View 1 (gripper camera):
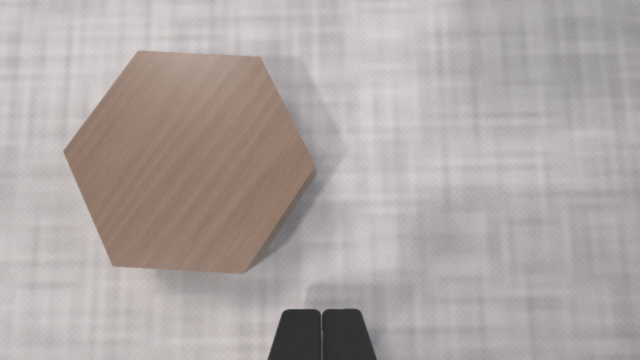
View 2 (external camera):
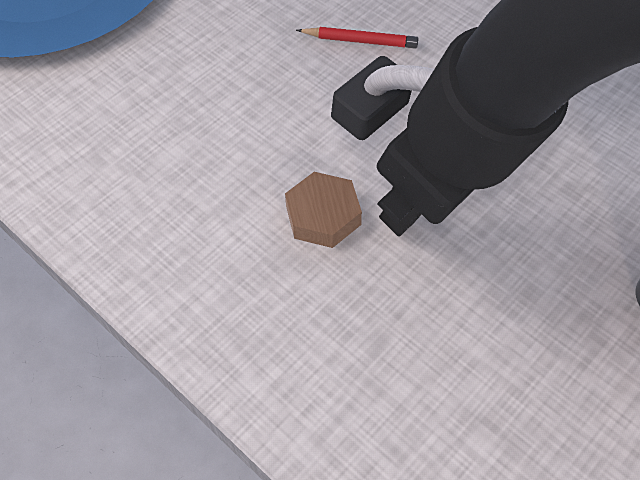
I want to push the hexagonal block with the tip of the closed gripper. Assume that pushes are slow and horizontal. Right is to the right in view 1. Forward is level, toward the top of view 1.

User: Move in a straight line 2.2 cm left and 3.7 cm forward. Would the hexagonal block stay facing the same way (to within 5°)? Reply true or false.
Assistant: true

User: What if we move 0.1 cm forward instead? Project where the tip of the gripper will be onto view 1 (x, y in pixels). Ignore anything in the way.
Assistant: (321, 346)
